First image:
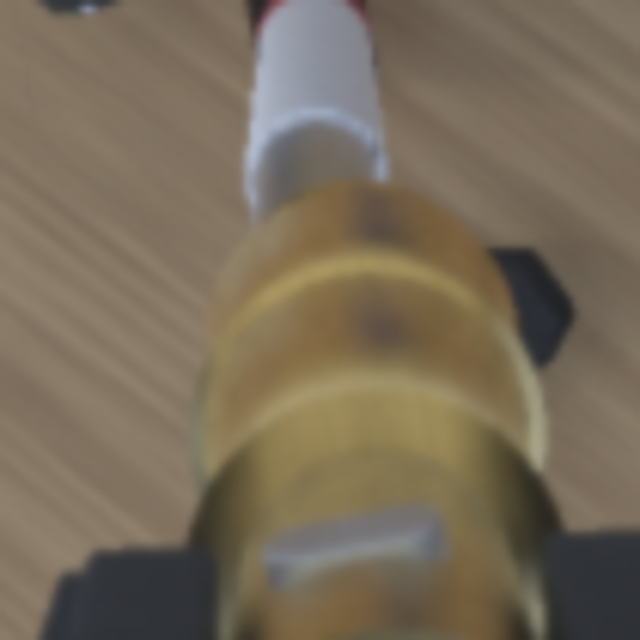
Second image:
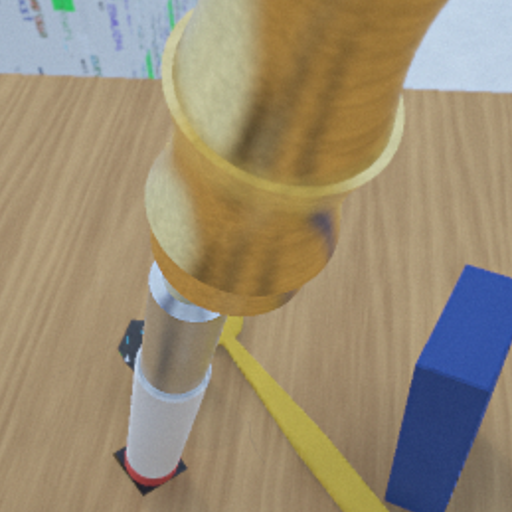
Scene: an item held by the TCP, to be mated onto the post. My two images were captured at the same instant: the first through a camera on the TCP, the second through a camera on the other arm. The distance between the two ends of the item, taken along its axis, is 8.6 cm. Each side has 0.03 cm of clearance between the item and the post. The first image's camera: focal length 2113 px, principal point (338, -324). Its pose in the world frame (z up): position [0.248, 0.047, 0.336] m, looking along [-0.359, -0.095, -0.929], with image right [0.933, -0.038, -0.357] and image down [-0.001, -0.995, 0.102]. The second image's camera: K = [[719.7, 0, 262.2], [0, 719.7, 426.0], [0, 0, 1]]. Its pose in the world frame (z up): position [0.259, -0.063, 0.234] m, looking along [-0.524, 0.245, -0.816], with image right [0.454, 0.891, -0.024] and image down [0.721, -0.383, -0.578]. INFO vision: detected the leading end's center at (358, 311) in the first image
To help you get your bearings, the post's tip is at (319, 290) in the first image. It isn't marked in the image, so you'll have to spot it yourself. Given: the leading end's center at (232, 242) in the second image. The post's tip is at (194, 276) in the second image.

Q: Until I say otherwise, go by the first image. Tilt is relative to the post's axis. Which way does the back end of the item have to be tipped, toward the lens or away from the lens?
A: Away from the lens

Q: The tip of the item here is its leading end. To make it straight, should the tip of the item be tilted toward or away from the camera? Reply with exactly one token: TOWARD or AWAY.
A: TOWARD

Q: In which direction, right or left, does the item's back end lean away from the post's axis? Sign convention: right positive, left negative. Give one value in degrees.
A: 0

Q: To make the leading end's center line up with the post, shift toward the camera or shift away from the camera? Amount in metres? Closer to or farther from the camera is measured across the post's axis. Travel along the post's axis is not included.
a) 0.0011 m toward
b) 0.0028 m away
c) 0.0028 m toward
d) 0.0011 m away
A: b

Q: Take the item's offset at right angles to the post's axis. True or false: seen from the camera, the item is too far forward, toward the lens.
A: True

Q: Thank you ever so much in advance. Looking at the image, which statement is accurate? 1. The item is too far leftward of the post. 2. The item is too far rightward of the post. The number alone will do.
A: 2

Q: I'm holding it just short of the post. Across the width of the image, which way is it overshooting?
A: To the right.
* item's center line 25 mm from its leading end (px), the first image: (364, 406)
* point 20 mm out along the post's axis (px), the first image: (320, 363)
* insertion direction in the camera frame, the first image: [-0.01, -0.03, 1.00]
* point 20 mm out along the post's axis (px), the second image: (210, 208)
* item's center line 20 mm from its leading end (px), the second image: (263, 155)
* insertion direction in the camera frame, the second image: [-0.20, 0.29, 0.94]
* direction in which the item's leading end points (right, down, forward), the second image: [-0.23, 0.30, 0.93]
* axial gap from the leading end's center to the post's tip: 0.0149 m
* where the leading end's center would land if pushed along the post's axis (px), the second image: (218, 289)
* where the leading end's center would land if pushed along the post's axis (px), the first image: (354, 261)

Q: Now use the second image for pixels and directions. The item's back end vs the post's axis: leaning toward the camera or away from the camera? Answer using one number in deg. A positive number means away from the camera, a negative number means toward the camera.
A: 1
